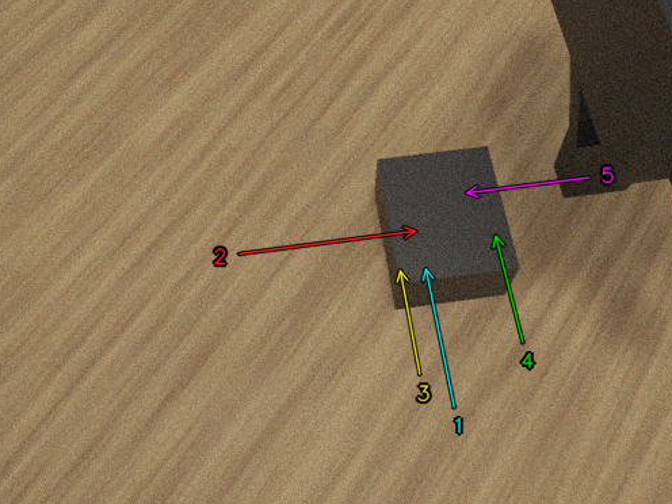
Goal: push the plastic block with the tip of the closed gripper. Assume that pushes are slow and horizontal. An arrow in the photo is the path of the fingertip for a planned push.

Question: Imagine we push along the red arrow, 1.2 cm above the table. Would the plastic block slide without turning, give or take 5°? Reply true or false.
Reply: true
